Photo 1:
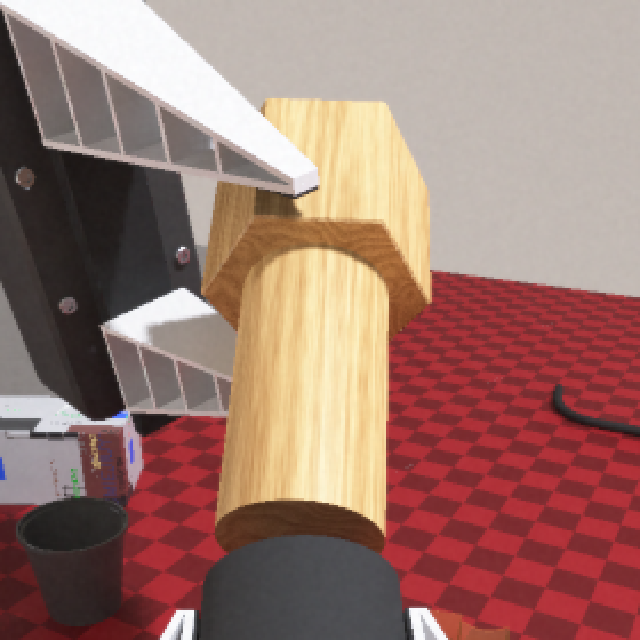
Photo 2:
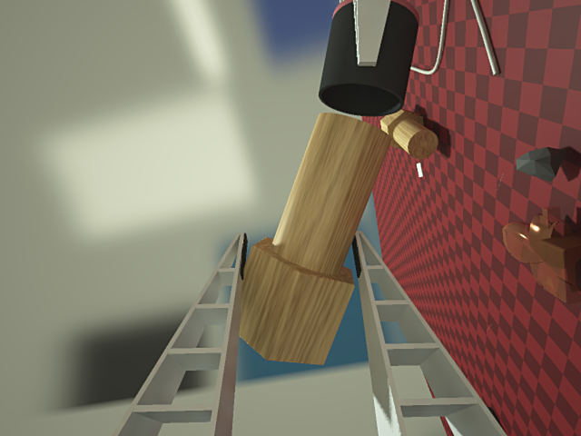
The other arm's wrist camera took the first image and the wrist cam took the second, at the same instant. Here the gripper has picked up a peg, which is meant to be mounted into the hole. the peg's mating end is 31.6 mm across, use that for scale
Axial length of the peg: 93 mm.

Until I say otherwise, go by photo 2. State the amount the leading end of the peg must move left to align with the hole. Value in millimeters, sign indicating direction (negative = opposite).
-0.1
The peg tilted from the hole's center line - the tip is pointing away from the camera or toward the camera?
toward
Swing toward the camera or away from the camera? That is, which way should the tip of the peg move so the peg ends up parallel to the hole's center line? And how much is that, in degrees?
away, 4°
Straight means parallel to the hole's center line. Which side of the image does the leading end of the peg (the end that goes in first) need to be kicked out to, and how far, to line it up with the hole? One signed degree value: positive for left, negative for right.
10°
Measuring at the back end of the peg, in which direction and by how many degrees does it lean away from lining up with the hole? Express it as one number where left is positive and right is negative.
+10°
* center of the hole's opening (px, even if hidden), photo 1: (301, 592)
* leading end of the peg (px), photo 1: (299, 540)
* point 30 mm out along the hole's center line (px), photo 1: (297, 464)
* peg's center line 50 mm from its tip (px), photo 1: (313, 328)
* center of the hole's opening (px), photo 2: (359, 101)
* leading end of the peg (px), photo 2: (354, 128)
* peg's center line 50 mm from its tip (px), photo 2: (312, 240)
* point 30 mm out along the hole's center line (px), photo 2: (346, 173)
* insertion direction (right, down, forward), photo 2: [0.18, -0.98, -0.01]
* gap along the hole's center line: 11.3 mm
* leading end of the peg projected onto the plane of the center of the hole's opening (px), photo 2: (359, 101)
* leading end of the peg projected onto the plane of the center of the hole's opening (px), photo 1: (300, 592)
